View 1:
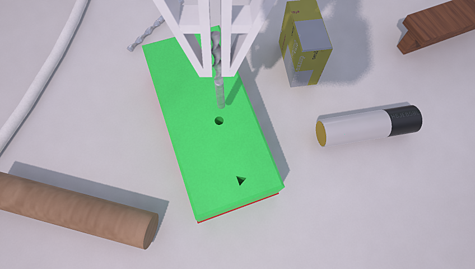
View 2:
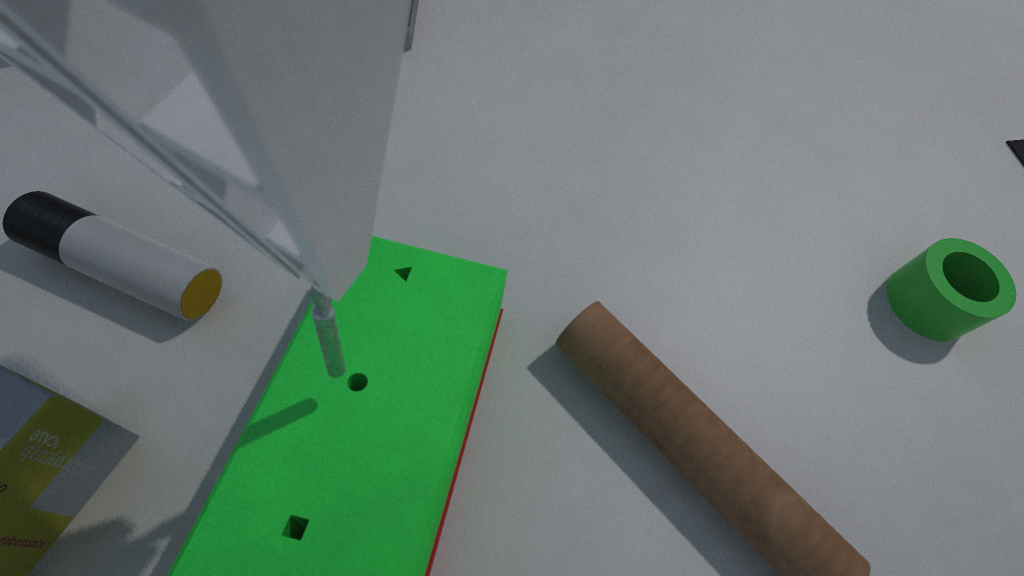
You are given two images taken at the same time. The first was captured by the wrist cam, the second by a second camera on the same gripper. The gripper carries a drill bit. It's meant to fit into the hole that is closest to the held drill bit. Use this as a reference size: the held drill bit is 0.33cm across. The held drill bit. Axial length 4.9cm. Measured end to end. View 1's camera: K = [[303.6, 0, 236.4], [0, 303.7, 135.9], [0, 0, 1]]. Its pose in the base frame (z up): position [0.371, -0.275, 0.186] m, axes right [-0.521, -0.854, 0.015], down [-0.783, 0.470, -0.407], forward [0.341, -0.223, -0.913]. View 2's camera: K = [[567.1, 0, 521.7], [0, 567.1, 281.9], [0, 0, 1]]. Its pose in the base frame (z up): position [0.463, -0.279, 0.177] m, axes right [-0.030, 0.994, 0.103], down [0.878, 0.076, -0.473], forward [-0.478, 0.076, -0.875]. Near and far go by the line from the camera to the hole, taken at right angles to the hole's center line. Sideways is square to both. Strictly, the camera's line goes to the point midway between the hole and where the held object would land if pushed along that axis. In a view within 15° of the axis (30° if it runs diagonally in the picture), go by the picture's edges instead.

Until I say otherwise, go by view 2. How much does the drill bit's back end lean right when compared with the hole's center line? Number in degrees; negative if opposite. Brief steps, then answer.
Leading end at (336, 370)
20 mm back along its center line: (324, 316)
If it were straight, that would be at (318, 315)
The difference has a component of 4.9 px right
At about 6.75 px/mm, that's 4.9 / 6.75 = 0.7 mm
Its back end leans asin(0.7 / 20) = 2° that way, so its leading end points left
So: 2

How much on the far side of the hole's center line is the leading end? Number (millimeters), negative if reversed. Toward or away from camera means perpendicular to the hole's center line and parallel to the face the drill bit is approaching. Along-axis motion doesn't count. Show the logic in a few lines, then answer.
View 2: leading end at (336, 370), hole at (357, 382)
View 1: leading end at (221, 105), hole at (219, 120)
Let g be the gap along the axis, d the offset away from view 2's camera, and s the offset to the right in view 2
s ≈ -3.1 mm
In view 2 it looks 3.1 mm out along the axis: 0.43 g + 0.9 d + 0.03 s = 3.1
In view 1 it looks 6.3 mm out along the axis: 0.36 g - 0.54 d - 0.76 s = 6.3
Solving: g = 9.5 mm, d = -1.0 mm
So: -1.0

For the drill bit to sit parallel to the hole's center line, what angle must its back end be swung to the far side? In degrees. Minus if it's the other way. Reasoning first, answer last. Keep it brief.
Leading end at (336, 370)
20 mm back along its center line: (324, 316)
If it were straight, that would be at (318, 315)
The difference has a component of 2.7 px to the near side
At about 5.37 px/mm, that's 2.7 / 5.37 = 0.5 mm
Its back end leans asin(0.5 / 20) = 1° that way, so its leading end points to the far side
So: 1

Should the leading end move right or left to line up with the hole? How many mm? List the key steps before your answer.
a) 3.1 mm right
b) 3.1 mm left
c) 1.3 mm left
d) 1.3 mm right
Leading end at (336, 370), hole at (357, 382)
Gap along the axis ≈ 9.5 mm
Pushed straight in, it lands at (343, 391)
Its miss has a component of 16.1 px left
Scale that way ≈ 5.26 px/mm
Offset = 16.1 / 5.26 = 3.1 mm
So: a
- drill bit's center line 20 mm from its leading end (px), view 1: (219, 83)
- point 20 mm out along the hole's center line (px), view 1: (218, 101)
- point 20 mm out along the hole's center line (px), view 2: (344, 333)
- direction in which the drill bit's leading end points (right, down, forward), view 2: [-0.17, 0.55, 0.82]
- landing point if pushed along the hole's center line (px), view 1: (221, 114)
